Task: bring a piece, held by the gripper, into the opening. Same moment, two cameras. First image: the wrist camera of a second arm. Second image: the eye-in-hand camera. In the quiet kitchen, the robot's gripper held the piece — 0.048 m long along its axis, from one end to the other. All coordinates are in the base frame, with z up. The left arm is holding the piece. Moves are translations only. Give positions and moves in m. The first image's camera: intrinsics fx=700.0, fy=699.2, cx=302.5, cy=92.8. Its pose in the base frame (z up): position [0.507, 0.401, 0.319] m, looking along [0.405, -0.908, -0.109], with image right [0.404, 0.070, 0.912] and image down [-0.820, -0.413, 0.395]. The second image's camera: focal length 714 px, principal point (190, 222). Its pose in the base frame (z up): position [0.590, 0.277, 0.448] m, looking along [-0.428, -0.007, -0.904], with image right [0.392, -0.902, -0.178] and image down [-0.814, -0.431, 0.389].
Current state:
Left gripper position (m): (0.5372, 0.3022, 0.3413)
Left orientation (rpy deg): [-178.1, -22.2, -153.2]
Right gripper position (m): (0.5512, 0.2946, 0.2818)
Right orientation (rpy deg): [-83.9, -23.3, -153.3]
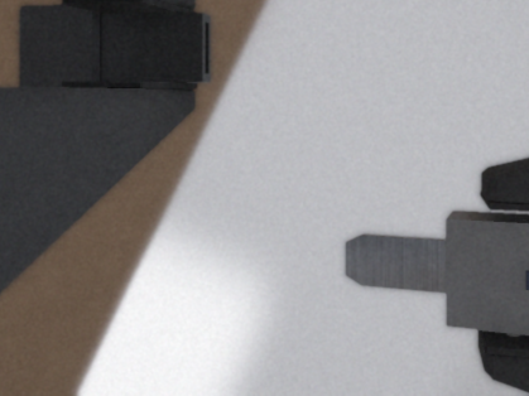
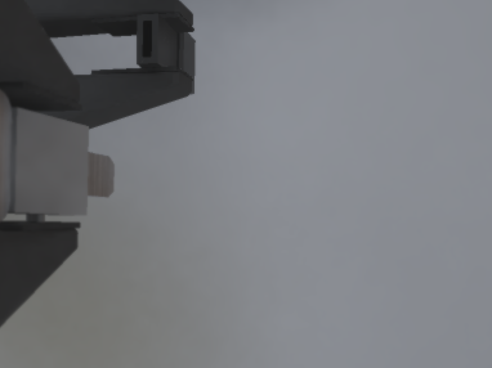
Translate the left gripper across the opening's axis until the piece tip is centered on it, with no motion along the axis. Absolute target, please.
(0.5637, 0.3158, 0.3285)

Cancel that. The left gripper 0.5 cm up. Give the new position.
(0.5372, 0.3022, 0.3463)
